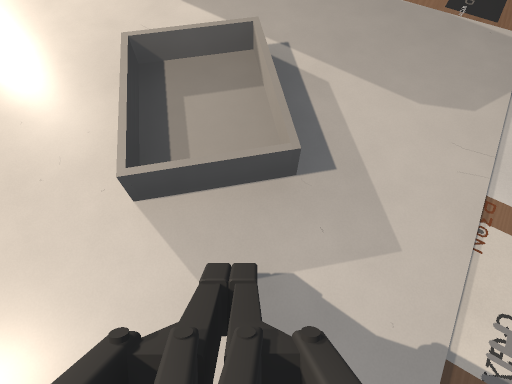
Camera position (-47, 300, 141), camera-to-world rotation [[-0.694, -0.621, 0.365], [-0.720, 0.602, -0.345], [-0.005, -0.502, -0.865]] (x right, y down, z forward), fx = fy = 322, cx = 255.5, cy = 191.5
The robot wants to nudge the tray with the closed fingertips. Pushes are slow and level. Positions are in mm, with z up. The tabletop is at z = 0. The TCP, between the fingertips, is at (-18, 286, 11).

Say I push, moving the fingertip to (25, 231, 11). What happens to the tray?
It slides, and turns counterclockwise by about 10° (seen from above).
